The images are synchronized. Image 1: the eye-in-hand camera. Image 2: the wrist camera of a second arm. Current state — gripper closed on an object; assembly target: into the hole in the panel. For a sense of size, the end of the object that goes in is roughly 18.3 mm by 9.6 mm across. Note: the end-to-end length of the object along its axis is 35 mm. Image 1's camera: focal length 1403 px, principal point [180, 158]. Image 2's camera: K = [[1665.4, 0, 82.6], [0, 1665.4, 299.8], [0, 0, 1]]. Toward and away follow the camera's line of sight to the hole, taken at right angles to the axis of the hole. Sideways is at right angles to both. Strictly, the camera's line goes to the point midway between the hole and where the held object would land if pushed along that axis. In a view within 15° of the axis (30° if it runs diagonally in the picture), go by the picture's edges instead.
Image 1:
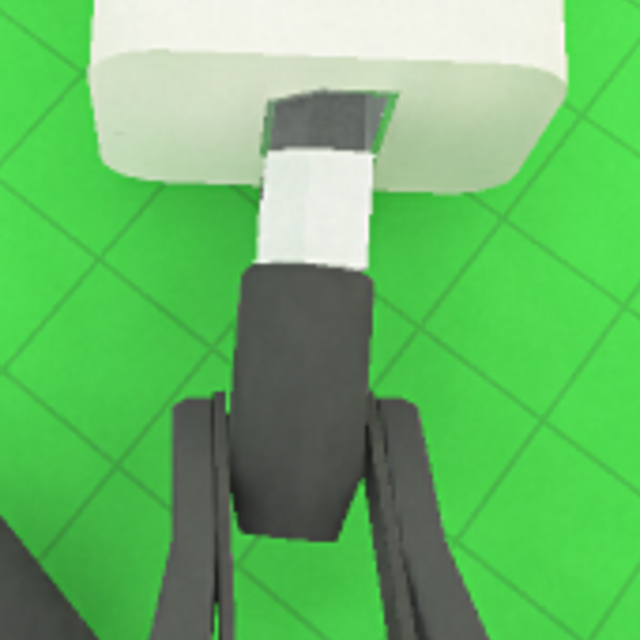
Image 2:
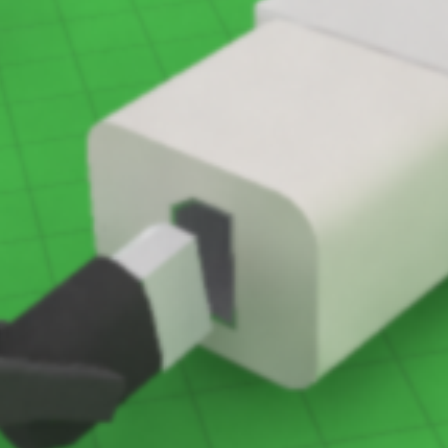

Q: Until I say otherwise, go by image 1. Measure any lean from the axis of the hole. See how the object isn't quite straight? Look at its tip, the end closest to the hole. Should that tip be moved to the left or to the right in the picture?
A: Left

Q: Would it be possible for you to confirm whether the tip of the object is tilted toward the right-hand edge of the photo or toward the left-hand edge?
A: It is tilted toward the right-hand edge.

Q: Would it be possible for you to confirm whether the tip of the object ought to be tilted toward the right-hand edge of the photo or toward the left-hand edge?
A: It ought to be tilted toward the left-hand edge.

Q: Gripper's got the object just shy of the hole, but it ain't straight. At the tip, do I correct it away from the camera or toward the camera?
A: Away

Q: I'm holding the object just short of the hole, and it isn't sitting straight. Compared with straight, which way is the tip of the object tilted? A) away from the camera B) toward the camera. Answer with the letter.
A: B

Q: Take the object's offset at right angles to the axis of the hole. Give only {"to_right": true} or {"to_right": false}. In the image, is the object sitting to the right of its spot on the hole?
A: {"to_right": false}

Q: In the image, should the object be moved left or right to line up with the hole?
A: Right
